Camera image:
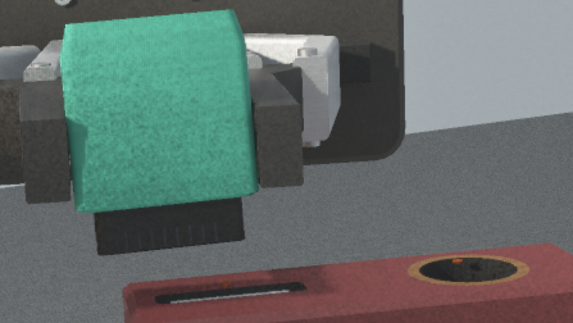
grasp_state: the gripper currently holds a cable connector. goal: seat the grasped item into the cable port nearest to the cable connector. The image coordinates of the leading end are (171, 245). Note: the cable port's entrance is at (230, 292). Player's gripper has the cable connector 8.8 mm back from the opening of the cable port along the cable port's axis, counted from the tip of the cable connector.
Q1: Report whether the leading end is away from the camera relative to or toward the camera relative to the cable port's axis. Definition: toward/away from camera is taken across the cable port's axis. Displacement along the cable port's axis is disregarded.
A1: away
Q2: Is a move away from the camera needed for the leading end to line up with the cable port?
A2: no
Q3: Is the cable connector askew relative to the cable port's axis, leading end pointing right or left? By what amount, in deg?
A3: right, 2°
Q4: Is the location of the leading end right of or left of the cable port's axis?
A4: left
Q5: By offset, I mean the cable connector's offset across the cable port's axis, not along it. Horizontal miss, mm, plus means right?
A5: -10.7 mm
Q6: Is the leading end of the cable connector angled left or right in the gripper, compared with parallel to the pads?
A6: right
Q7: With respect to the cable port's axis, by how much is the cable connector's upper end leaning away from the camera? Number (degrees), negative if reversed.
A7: 4
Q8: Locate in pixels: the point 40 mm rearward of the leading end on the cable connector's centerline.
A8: (151, 36)
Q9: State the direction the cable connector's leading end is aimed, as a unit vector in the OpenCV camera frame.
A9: [0.09, 0.99, 0.09]
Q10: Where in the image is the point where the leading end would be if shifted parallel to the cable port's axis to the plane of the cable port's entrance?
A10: (174, 290)
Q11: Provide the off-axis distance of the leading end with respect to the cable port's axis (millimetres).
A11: 11.5 mm
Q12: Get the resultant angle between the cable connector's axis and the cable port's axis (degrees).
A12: 4°
